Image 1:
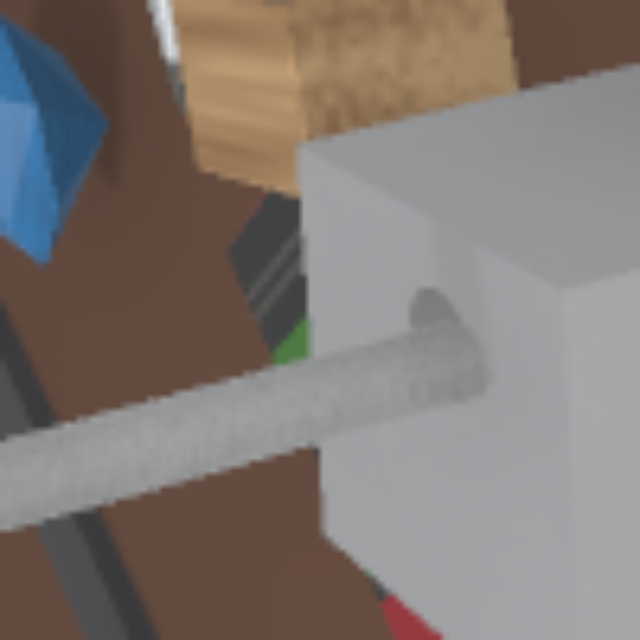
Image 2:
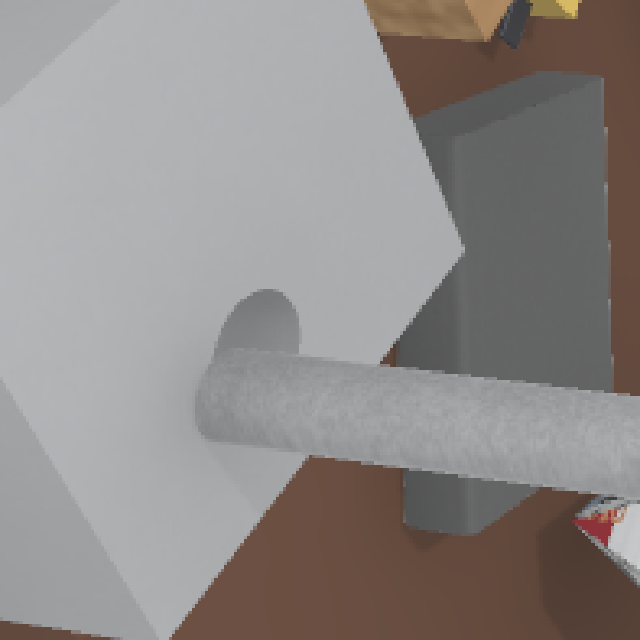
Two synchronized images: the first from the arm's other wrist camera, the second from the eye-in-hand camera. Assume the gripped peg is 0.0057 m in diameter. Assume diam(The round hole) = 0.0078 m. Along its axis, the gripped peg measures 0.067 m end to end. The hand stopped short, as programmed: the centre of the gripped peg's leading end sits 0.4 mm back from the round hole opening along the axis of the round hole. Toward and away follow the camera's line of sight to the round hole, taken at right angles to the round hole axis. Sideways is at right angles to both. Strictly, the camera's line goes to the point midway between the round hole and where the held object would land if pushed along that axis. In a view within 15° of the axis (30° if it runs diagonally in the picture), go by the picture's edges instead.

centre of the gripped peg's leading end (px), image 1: (464, 358)
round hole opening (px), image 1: (440, 340)
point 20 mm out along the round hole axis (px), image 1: (199, 405)
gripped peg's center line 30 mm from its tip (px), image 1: (88, 462)
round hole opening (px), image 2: (257, 351)
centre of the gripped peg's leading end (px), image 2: (228, 395)
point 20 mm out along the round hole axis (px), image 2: (541, 386)
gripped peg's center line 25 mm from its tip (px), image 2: (593, 441)
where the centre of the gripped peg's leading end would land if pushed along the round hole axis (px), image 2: (223, 394)
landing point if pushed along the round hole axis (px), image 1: (469, 357)
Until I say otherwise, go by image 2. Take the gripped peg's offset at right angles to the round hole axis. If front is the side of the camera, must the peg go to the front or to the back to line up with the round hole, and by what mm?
To the back, 2.2 mm.
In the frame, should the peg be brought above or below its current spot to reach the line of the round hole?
Above
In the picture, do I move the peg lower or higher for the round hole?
Move it higher in the picture.
